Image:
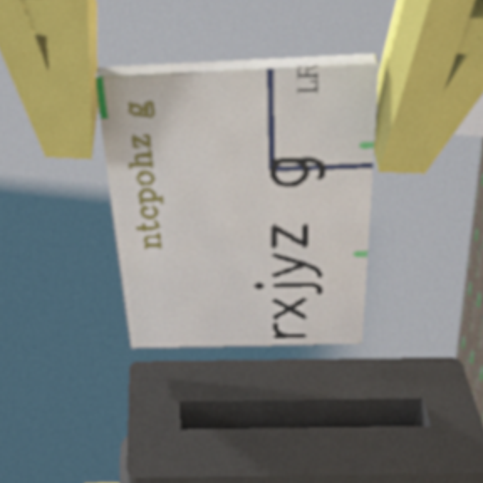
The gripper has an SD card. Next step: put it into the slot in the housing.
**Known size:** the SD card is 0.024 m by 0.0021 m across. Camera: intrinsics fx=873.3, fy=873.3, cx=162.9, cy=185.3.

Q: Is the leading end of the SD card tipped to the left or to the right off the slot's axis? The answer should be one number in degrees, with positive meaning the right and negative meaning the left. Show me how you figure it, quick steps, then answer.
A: Leading end at (245, 339)
30 mm back along its center line: (235, 86)
If it were straight, that would be at (264, 105)
The difference has a component of 33.1 px to the left
At about 11.76 px/mm, that's 33.1 / 11.76 = 2.8 mm
Its back end leans asin(2.8 / 30) = 5° that way, so its leading end points to the right
Answer: 5

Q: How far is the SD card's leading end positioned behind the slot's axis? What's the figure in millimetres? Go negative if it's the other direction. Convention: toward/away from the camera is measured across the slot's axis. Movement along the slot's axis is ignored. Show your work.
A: Leading end at (245, 339), slot at (303, 413)
Gap along the axis ≈ 3.7 mm
Pushed straight in, it lands at (243, 362)
Its miss has a component of 41.9 px away from the viewer
Scale that way ≈ 7.69 px/mm
Offset = 41.9 / 7.69 = 5.4 mm
Answer: 5.4

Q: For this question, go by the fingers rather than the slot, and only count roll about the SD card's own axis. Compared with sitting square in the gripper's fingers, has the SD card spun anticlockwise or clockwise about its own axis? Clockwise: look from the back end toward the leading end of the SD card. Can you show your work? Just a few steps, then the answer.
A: Across its leading end, its midline runs from (132, 342) to (360, 337)
Square in the fingers, that would run from (132, 345) to (360, 334)
So it's rolled about 2° clockwise
Answer: Clockwise

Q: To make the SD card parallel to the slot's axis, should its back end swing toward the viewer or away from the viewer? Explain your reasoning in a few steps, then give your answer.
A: If it were straight, the SD card would be seen about 40° from end-on
It's seen about 46° from end-on
Its back end leans 46 - 40 = 6° away from the viewer, so its leading end points toward the viewer
Answer: Toward

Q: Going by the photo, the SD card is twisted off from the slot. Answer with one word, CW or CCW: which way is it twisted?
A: CW
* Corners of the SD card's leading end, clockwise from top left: (133, 335), (359, 330), (362, 344), (131, 348)
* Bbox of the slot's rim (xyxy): [179, 397, 431, 429]
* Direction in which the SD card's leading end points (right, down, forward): [0.08, 0.83, 0.55]
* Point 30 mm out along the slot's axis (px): (339, 190)
